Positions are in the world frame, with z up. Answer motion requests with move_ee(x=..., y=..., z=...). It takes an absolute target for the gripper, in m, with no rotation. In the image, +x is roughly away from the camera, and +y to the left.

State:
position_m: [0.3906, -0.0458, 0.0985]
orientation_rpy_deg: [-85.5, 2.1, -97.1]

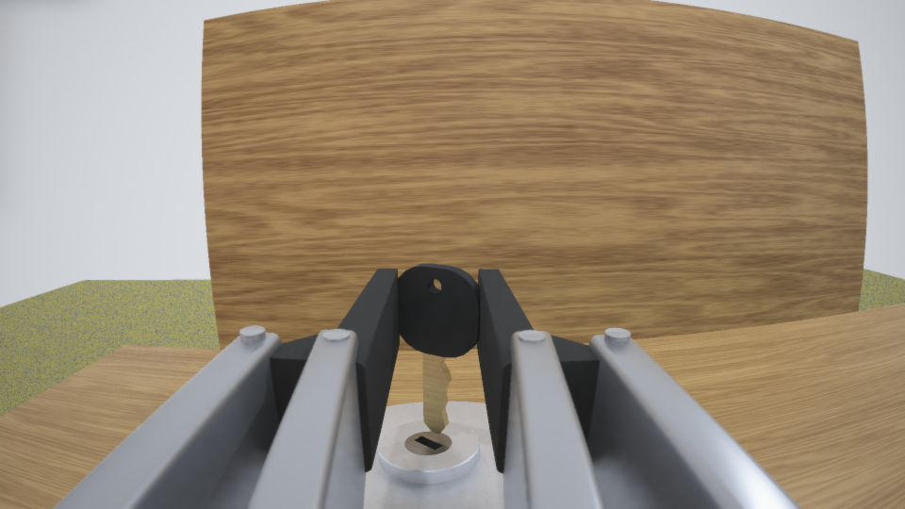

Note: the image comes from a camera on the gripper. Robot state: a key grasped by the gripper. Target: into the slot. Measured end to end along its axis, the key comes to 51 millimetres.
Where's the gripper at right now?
[0.3906, -0.0458, 0.0985]

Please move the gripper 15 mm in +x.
move_ee(x=0.4056, y=-0.0458, z=0.0985)
